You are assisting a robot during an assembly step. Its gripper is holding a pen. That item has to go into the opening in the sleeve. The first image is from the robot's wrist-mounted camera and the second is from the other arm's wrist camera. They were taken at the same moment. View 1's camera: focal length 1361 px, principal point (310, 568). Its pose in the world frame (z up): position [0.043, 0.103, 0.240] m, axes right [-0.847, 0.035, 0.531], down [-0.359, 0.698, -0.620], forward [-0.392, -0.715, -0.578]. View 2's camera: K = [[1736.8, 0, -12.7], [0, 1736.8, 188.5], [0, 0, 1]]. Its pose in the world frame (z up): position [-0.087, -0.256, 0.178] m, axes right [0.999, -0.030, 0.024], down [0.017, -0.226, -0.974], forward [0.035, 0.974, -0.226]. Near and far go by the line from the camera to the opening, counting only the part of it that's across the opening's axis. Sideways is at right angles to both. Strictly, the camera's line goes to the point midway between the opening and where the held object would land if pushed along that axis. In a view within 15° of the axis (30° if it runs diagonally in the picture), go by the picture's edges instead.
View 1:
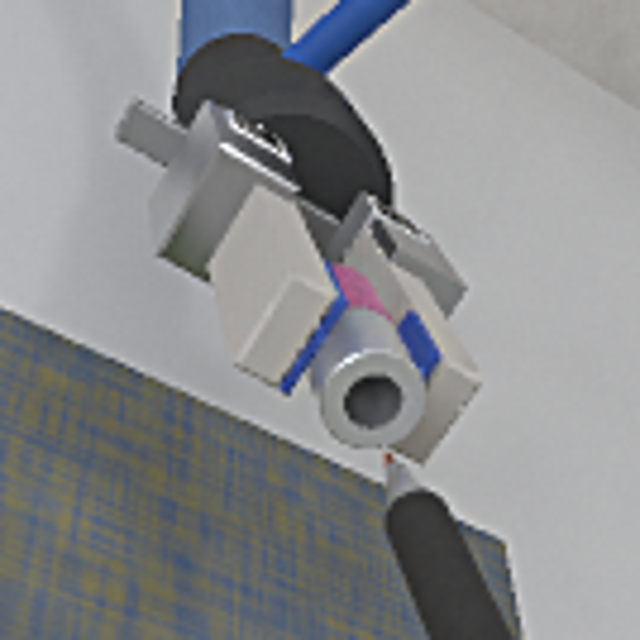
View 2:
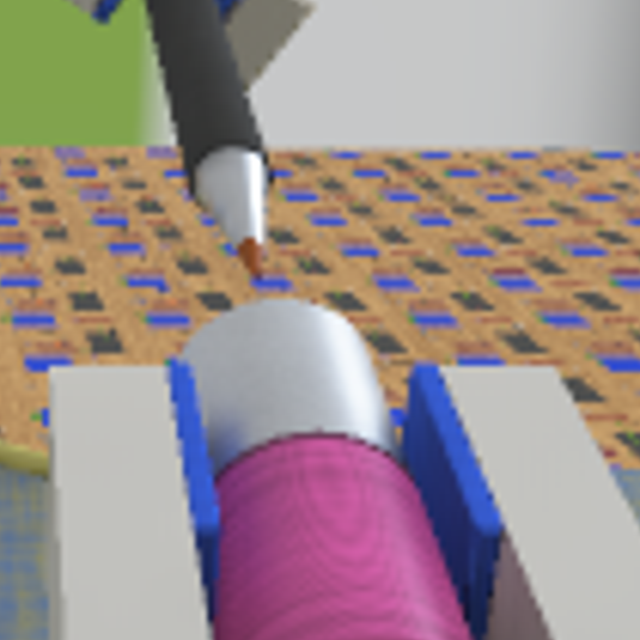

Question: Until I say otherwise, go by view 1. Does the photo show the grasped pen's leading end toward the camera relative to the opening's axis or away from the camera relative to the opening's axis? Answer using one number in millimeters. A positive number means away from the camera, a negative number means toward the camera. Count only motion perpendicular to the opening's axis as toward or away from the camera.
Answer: -1.0
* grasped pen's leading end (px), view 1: (387, 454)
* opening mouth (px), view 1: (373, 401)
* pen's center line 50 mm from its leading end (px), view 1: (460, 615)
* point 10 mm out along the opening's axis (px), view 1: (384, 425)
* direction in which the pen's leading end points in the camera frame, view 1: [-0.15, -0.51, 0.84]
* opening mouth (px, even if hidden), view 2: (271, 383)
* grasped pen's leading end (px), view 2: (257, 275)
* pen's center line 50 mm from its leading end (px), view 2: (204, 87)
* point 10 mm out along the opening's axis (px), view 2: (257, 328)
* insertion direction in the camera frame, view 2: [0.00, 0.46, -0.89]
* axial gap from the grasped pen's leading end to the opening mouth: 22.0 mm
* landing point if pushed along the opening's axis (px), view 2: (288, 388)
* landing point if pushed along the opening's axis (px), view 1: (363, 400)
